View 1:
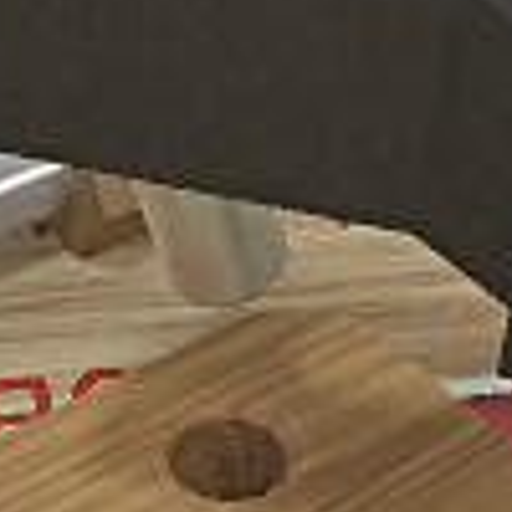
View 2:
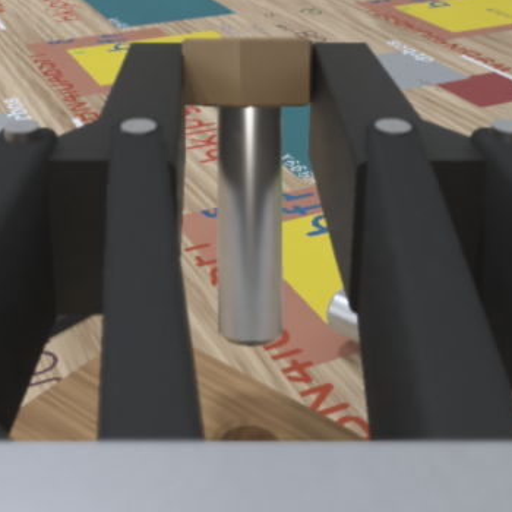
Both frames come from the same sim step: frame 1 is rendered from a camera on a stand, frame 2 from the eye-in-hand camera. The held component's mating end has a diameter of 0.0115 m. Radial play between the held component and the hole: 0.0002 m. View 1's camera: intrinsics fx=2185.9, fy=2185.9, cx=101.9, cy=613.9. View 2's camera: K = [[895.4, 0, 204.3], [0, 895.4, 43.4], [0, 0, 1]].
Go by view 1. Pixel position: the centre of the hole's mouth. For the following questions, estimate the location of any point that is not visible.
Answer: (227, 450)

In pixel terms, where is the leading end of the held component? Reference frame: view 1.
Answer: (232, 277)

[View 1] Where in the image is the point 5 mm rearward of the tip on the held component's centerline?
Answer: (218, 234)

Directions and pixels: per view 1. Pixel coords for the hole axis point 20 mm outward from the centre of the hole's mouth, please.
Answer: (239, 296)

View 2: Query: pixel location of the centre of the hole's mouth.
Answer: (250, 443)

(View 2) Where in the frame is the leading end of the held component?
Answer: (250, 338)

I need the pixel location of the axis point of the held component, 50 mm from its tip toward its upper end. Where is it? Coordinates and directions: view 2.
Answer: (249, 55)

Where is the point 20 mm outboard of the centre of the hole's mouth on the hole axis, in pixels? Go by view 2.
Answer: (251, 351)

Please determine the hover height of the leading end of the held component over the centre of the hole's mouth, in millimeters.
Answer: 22.3 mm

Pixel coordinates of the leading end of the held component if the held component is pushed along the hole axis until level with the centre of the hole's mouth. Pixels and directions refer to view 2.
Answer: (248, 441)

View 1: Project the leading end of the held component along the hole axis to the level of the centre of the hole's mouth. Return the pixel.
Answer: (220, 451)

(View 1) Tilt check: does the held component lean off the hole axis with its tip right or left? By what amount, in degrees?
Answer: Right, 18°

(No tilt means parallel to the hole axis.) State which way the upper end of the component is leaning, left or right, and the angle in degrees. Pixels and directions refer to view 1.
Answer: Left, 18 degrees

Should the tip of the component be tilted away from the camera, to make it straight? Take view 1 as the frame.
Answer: Yes

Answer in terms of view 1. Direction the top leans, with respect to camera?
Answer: Away from the camera.

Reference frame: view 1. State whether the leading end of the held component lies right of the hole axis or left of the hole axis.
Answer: Left
